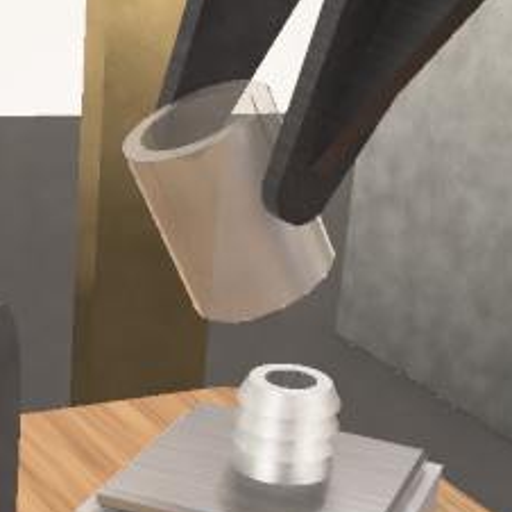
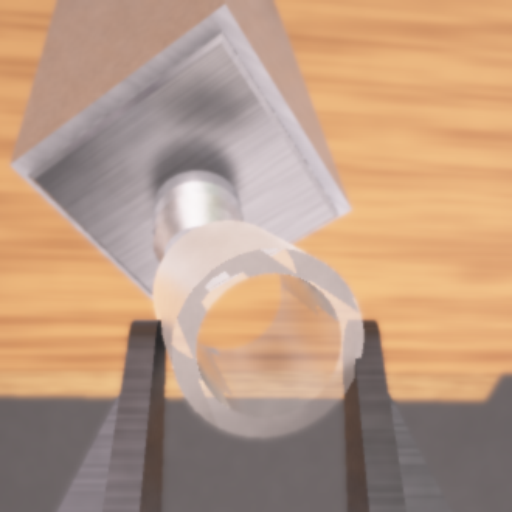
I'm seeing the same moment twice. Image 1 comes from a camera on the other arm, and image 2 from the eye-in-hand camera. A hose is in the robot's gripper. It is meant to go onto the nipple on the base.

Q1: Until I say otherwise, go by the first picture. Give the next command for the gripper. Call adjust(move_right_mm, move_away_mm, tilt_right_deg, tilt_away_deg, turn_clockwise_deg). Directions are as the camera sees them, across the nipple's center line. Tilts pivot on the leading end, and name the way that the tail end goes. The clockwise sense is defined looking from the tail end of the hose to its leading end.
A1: adjust(5.6, 0.4, 25, 13, 0)
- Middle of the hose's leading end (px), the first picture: (264, 279)
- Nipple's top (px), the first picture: (290, 379)
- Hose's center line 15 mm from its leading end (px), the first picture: (227, 192)
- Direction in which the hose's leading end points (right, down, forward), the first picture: [0.35, 0.77, 0.53]
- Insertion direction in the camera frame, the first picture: [-0.10, 0.92, 0.38]
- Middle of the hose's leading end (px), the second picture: (227, 295)
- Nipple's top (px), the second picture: (201, 257)
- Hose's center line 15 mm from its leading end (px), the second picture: (248, 321)
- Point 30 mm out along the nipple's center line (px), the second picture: (212, 388)
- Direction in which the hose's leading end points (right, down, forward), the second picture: [-0.22, -0.33, 0.92]
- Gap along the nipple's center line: 15.6 mm
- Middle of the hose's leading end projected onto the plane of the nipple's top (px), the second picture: (219, 234)
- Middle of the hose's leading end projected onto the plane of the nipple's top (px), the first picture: (254, 376)
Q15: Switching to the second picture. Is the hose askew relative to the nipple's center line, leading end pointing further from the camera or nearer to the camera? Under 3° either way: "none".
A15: Further
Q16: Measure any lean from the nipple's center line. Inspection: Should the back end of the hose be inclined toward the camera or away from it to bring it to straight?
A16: The back end should be inclined 27° away from the camera.
